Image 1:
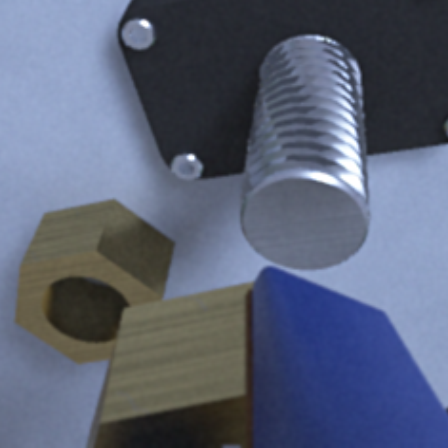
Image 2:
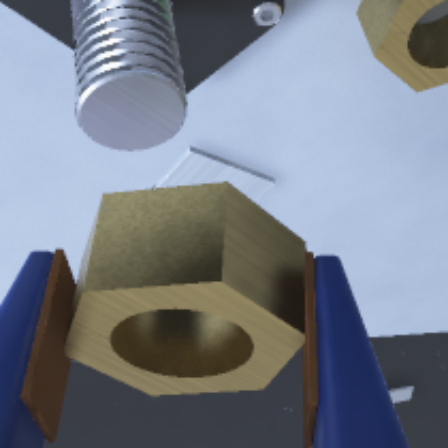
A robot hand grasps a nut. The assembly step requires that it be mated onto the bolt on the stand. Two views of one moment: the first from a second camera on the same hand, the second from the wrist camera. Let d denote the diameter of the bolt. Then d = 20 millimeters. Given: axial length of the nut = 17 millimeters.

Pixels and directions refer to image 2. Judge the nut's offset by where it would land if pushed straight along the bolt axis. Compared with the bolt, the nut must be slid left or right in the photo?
Left
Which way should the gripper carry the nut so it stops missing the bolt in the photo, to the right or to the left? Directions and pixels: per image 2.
It should carry it to the left.
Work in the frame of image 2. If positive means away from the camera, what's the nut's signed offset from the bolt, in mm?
+4.9 mm
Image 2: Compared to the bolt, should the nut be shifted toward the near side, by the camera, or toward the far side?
Toward the near side, 4.9 mm.
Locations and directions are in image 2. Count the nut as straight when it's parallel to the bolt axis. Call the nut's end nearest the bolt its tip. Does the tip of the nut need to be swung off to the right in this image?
No.
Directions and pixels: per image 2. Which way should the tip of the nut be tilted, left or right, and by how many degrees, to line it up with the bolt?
Left, 11 degrees
